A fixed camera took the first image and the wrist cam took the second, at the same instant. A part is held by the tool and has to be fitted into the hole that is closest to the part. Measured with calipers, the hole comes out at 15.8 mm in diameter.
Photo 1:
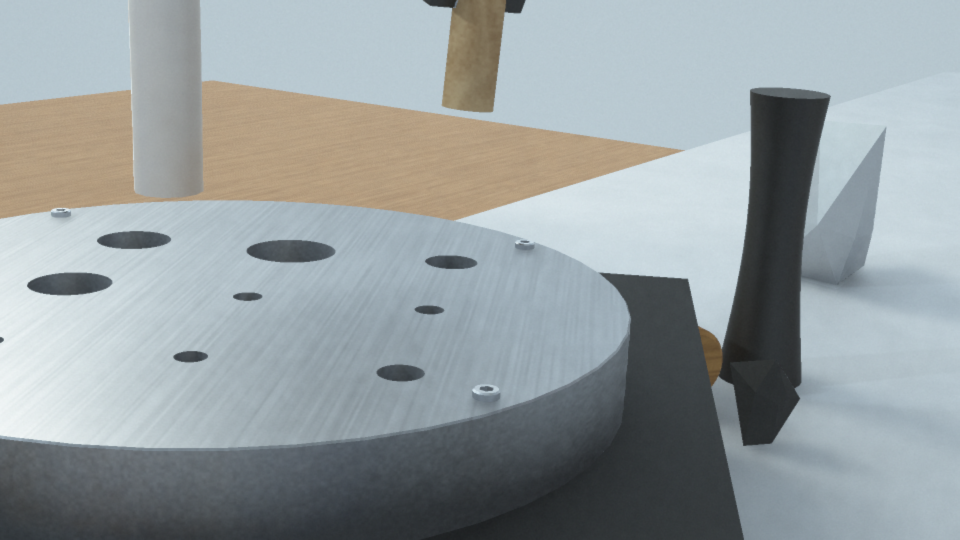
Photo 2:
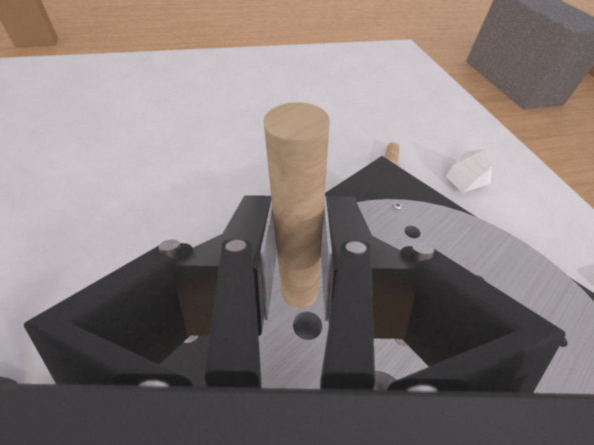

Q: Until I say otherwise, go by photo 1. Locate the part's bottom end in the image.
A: (467, 108)
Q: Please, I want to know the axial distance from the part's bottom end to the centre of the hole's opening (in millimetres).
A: 45.1
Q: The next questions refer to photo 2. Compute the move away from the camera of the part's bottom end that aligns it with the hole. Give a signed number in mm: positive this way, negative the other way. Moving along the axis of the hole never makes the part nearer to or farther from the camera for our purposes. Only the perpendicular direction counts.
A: 5.7
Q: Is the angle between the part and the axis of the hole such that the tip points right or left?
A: right
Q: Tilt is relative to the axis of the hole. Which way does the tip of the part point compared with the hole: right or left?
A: Right
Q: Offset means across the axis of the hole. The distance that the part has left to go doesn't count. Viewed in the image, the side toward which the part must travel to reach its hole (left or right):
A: Right
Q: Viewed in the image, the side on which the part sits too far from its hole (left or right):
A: Left
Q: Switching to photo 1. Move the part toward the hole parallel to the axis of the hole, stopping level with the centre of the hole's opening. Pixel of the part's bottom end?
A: (460, 255)
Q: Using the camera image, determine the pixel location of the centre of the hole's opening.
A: (451, 262)
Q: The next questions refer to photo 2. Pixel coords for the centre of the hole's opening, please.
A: (307, 325)
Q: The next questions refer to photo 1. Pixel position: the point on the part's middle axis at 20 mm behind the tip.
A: (475, 40)
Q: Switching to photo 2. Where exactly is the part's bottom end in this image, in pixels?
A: (299, 291)
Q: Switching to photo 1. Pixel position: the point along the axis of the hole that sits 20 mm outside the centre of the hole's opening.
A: (454, 196)
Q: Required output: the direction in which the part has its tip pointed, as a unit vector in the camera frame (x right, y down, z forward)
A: [-0.11, 0.97, 0.22]
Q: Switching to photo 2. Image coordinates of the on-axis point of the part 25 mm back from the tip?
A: (299, 257)
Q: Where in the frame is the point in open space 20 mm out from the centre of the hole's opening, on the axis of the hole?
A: (311, 308)
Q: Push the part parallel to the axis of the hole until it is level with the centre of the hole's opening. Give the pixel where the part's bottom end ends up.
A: (293, 333)
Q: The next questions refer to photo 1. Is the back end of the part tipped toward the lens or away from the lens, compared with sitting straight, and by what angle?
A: Away from the lens, 3°
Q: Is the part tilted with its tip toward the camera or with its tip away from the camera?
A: It's tilted 3° with its tip toward the camera.
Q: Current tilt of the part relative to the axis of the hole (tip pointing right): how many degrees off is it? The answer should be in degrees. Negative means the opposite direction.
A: -4
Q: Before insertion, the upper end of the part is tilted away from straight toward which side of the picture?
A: Right
